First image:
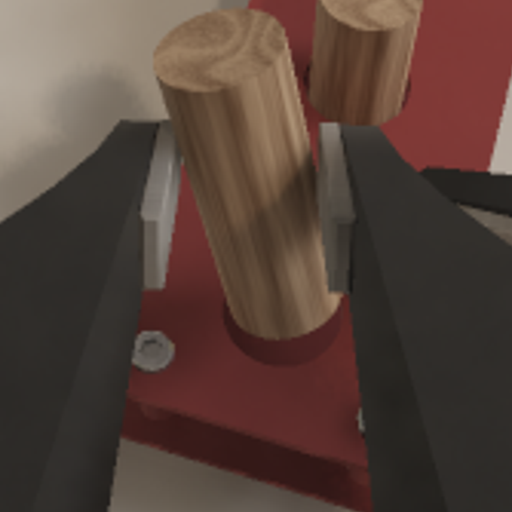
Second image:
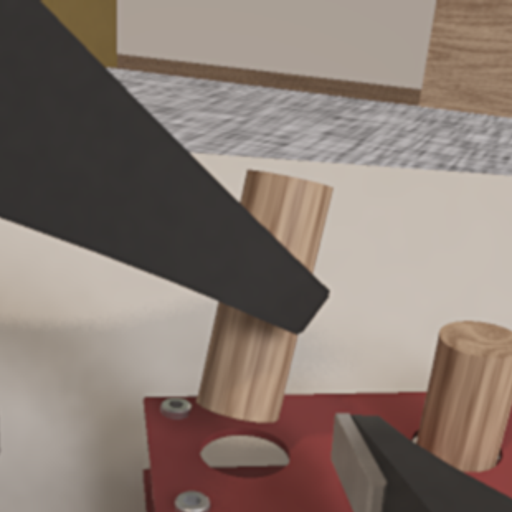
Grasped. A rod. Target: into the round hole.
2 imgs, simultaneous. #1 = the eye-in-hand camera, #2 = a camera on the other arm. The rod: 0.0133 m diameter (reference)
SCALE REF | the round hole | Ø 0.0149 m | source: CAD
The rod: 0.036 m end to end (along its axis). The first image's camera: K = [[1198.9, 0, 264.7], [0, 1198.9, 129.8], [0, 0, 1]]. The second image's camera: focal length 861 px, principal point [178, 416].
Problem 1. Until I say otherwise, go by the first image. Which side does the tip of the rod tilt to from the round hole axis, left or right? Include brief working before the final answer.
Tip at [285, 294]
30 mm back along its center line: [232, 96]
If it were straight, that would be at [297, 157]
The difference has a component of 71.5 px left
At about 10.17 px/mm, that's 71.5 / 10.17 = 7.0 mm
Its top leans asin(7.0 / 30) = 13° that way, so its tip points right
Answer: Right
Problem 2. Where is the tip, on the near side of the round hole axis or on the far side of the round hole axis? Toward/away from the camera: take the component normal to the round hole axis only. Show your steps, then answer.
The first image: tip at [285, 294], round hole at [282, 310]
The second image: tip at [237, 409], round hole at [245, 451]
Let g be the gap along the axis, d the offset away from the first image's camera, and s the offset to the right in the first image
s ≈ 0.2 mm
In the first image it looks 1.8 mm out along the axis: 0.42 g + 0.91 d = 1.8
In the second image it looks 6.7 mm out along the axis: 0.83 g + 0.22 d - 0.5 s = 6.7
Solving: g = 8.7 mm, d = -2.1 mm
Answer: Near side
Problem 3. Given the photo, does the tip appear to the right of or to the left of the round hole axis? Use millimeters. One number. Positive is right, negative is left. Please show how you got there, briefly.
Tip at [285, 294], round hole at [282, 310]
Gap along the axis ≈ 8.7 mm
Pushed straight in, it lands at [282, 325]
Its miss has a component of 1.6 px right
Scale that way ≈ 8.13 px/mm
Offset = 1.6 / 8.13 = 0.2 mm
Answer: 0.2
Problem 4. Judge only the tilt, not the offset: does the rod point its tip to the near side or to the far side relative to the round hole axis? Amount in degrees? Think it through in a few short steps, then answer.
Tip at [285, 294]
30 mm back along its center line: [232, 96]
If it were straight, that would be at [297, 157]
The difference has a component of 65.8 px to the far side
At about 8.48 px/mm, that's 65.8 / 8.48 = 7.8 mm
Its top leans asin(7.8 / 30) = 15° that way, so its tip points to the near side
Answer: Near side, 15 degrees
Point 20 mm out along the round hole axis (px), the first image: [288, 232]
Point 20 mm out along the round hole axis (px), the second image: [254, 343]
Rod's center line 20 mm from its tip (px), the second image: [265, 285]
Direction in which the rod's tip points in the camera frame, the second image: [-0.20, 0.95, 0.23]
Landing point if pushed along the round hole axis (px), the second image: [233, 454]
